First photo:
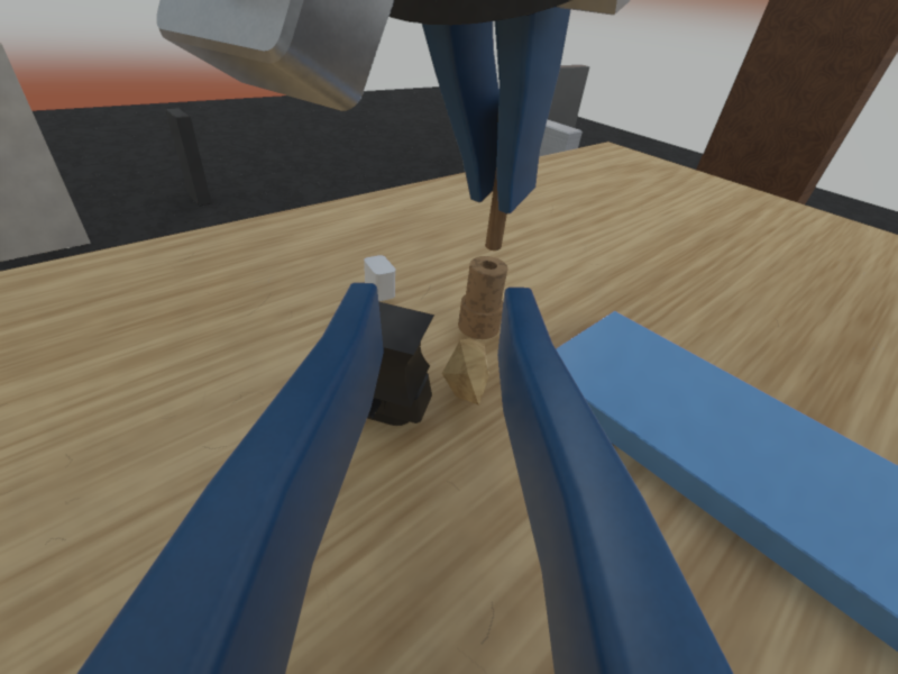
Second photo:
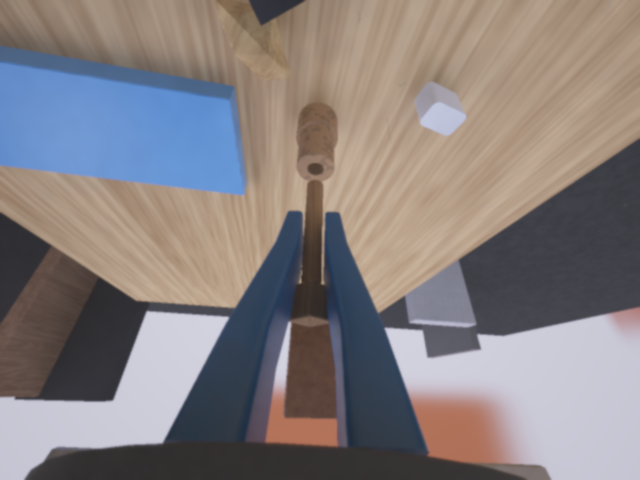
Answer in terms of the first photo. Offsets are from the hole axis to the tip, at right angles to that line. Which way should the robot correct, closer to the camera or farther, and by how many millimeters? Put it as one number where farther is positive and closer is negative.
-1.4 mm
